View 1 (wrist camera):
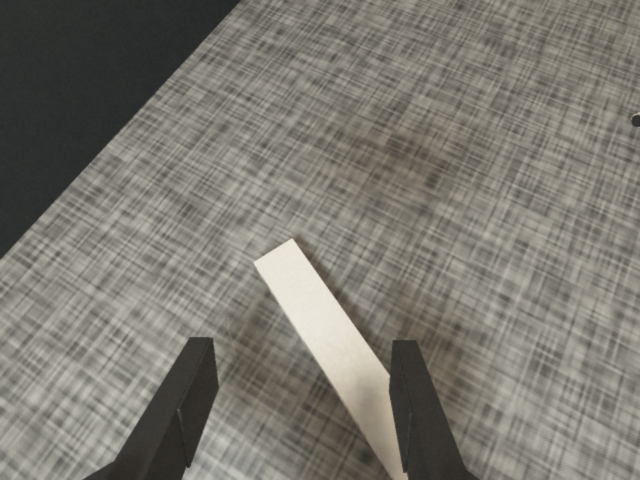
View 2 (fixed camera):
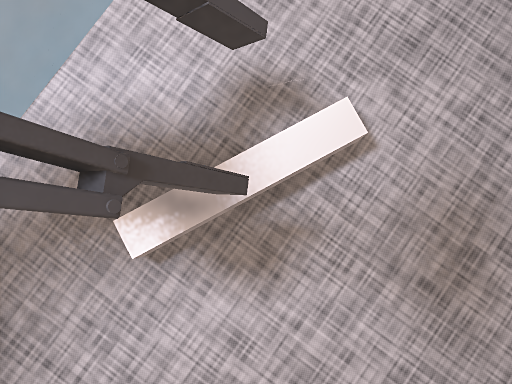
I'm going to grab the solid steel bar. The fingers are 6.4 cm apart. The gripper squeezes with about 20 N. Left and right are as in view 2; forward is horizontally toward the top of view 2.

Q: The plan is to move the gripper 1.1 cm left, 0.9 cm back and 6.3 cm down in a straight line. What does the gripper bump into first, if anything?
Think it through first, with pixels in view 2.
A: Path of the gripper's tip: (240, 109) to (227, 153)
Height above the table: 8.4 cm to 2.2 cm
After 5.2 cm, a finger hits the solid steel bar at (210, 202).
Answer: The solid steel bar
